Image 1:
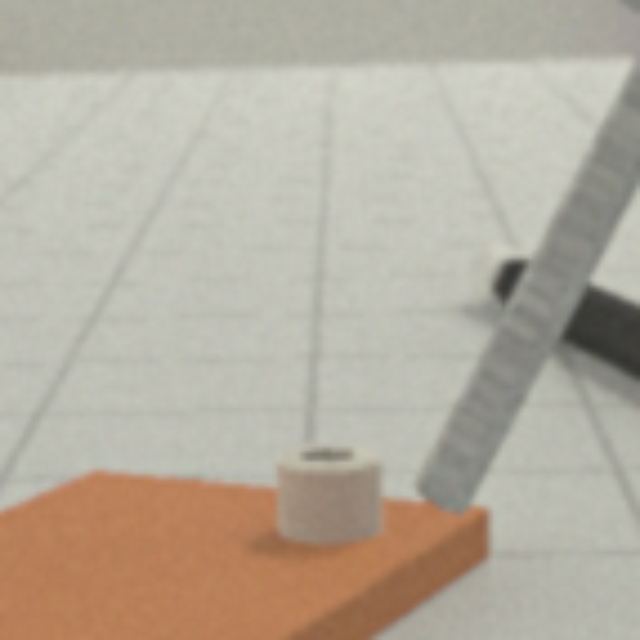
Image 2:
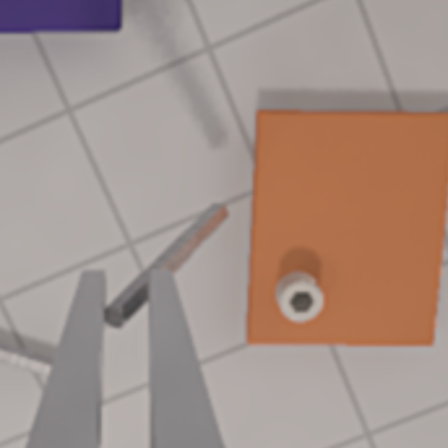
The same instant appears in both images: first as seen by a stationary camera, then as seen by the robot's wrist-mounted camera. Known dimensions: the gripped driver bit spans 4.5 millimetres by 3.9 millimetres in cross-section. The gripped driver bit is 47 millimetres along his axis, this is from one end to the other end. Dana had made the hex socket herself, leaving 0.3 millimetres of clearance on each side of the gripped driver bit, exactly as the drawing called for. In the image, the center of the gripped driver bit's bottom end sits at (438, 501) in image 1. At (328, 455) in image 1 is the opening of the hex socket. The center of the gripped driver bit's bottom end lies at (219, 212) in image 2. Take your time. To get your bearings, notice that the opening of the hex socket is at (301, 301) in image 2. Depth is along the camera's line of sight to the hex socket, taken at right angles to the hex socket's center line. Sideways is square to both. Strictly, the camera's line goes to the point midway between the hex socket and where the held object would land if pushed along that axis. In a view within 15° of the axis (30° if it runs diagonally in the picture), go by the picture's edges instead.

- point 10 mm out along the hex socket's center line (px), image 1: (327, 336)
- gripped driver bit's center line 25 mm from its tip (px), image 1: (601, 191)
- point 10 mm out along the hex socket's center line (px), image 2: (309, 317)
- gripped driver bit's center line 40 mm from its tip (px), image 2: (133, 298)
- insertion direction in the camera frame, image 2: [0.00, -0.28, 0.96]
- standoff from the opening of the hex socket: 2.2 mm
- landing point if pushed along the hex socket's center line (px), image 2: (218, 209)
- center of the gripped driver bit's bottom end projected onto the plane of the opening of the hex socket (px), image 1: (437, 530)
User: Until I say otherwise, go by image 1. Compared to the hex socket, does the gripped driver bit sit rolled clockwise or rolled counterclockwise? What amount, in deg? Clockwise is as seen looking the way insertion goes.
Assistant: Can't tell exactly from this view: probably between 10° clockwise and 20° counterclockwise. I'd look again from closer, or from another side.
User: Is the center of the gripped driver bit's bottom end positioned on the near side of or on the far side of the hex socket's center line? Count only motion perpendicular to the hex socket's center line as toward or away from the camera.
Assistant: near side
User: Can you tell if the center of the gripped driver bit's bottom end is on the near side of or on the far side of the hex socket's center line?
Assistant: near side
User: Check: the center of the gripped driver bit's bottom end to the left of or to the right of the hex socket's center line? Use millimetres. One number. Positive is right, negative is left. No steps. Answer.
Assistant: 8.5
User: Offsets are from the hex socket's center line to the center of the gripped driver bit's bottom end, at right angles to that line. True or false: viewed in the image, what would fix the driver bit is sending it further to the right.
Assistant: False
